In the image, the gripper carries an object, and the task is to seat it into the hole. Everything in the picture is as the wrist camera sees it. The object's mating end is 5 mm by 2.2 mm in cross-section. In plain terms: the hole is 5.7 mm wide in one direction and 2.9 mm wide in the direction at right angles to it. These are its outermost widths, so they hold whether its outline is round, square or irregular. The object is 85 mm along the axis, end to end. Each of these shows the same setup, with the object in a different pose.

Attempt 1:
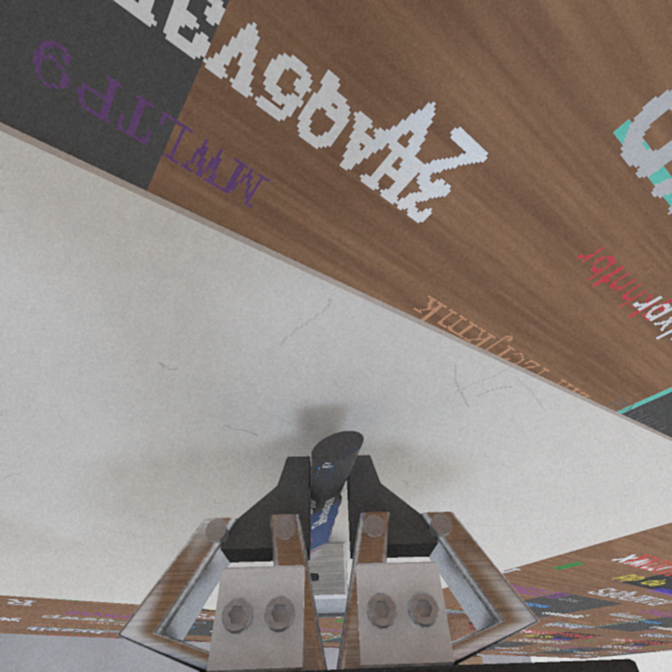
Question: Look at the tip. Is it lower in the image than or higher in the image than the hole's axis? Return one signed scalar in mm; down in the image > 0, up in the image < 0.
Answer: -1
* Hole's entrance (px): [312, 577]
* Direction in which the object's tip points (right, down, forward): [-0.11, 0.67, 0.73]

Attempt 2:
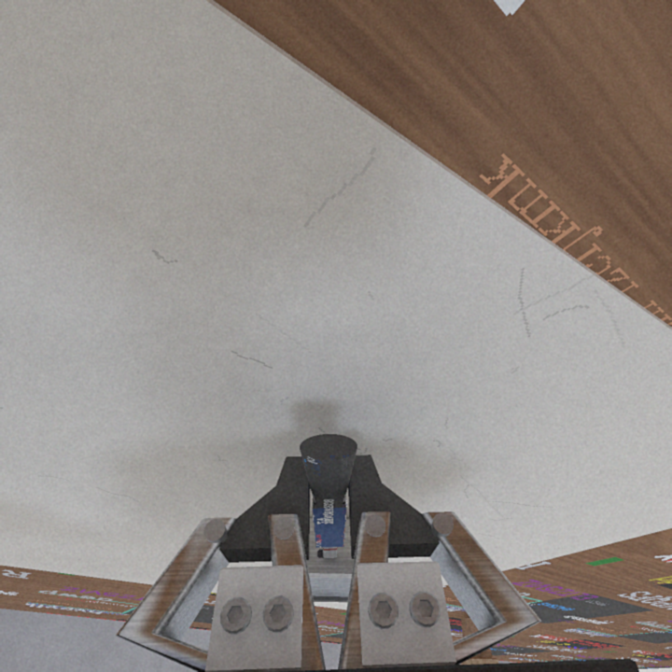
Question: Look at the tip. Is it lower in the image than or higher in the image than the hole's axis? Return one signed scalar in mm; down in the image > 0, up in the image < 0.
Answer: 1
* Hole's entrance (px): [324, 553]
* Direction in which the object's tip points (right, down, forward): [-0.01, 0.67, 0.74]

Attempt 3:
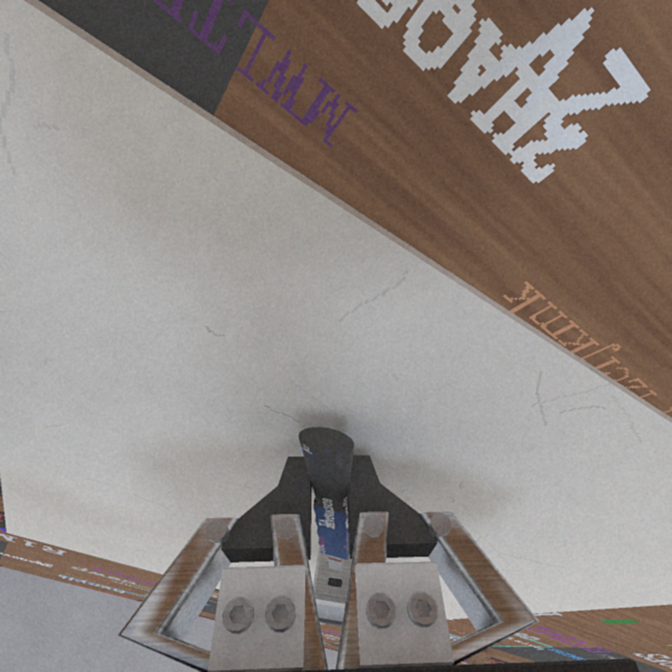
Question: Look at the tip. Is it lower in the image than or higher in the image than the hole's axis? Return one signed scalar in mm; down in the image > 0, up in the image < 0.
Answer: -1
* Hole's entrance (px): [335, 582]
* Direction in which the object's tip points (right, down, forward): [0.02, 0.72, 0.69]

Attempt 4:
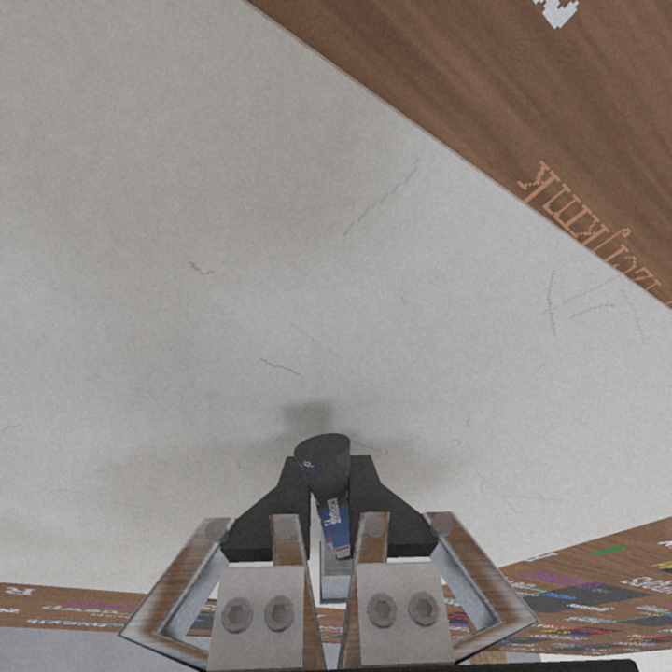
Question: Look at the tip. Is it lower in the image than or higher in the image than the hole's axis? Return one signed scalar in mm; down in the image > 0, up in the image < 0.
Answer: 0
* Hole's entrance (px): [343, 555]
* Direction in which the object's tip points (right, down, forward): [0.06, 0.67, 0.74]

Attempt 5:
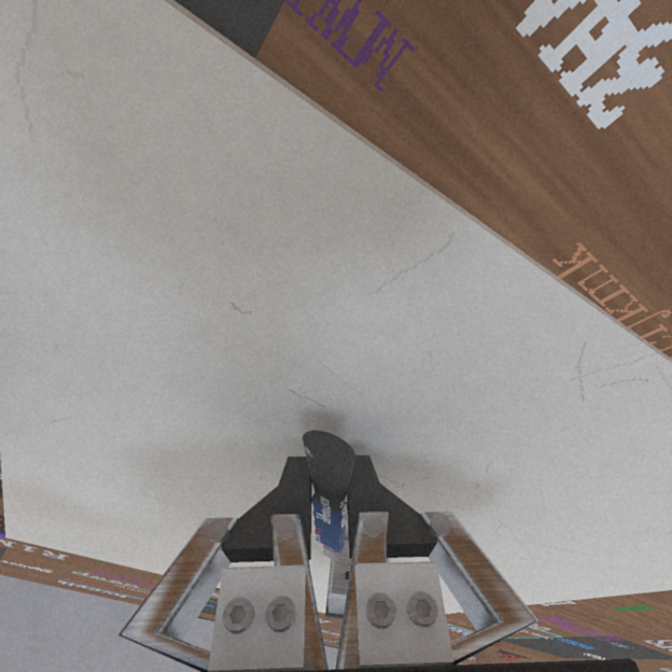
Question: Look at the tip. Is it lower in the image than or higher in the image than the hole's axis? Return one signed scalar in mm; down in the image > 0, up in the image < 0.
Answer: -5
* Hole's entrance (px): [352, 575]
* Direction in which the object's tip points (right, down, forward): [-0.01, 0.67, 0.74]

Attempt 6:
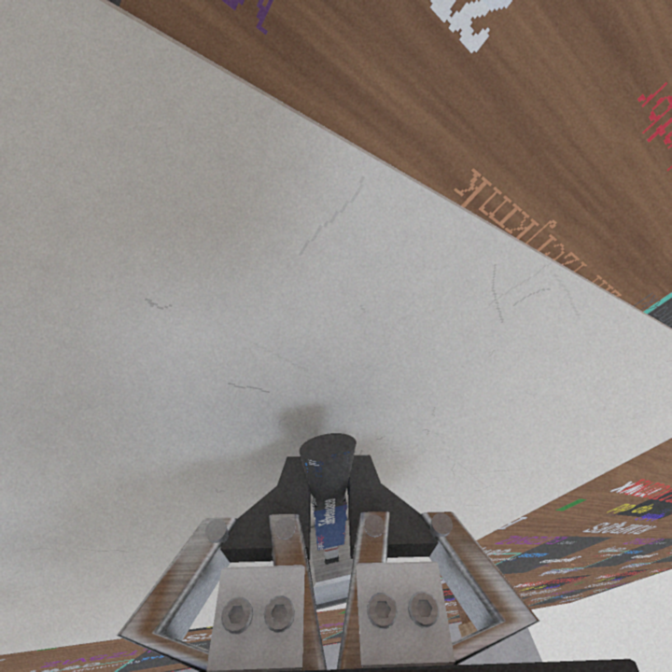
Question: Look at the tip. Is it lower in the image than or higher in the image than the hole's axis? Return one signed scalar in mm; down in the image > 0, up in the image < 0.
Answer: 0
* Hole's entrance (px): [331, 558]
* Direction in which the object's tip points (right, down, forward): [0.00, 0.67, 0.74]

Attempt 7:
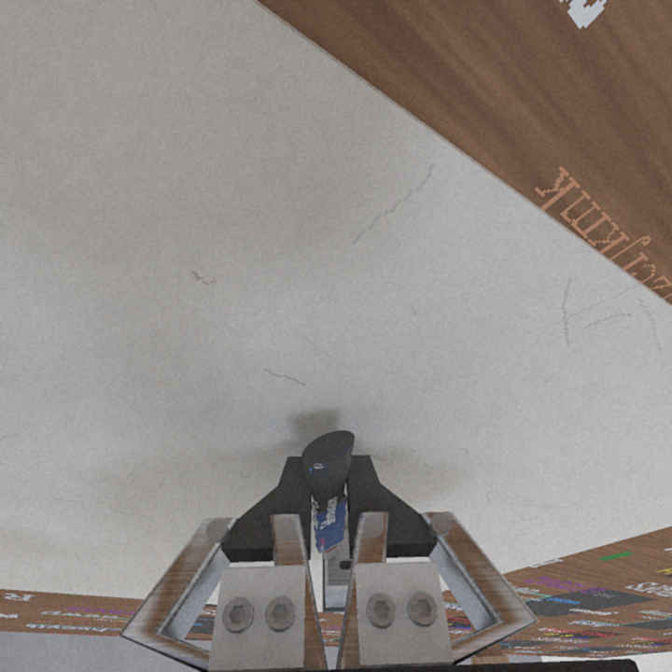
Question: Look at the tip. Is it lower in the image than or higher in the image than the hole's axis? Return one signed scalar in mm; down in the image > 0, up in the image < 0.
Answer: -3
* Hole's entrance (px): [347, 564]
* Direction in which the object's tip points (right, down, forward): [-0.01, 0.67, 0.74]

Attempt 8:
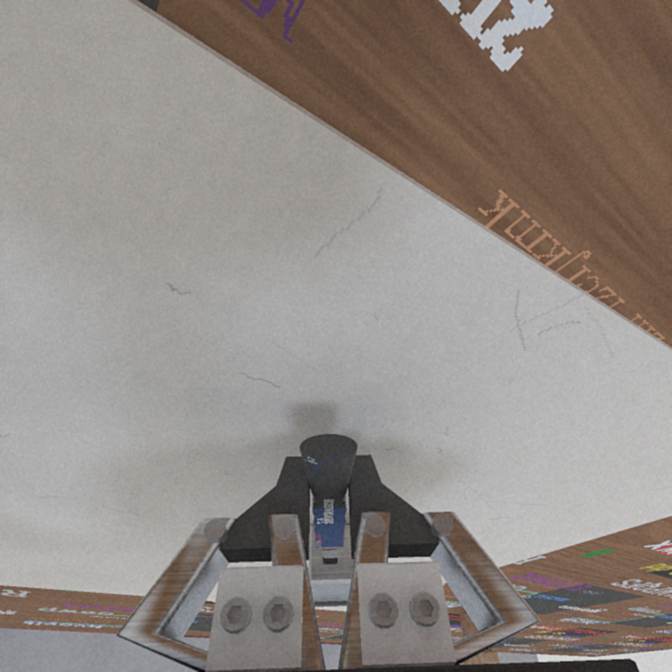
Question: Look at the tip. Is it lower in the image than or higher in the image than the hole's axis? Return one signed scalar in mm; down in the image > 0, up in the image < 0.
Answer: 0
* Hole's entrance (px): [330, 559]
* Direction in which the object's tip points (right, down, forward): [-0.01, 0.67, 0.74]
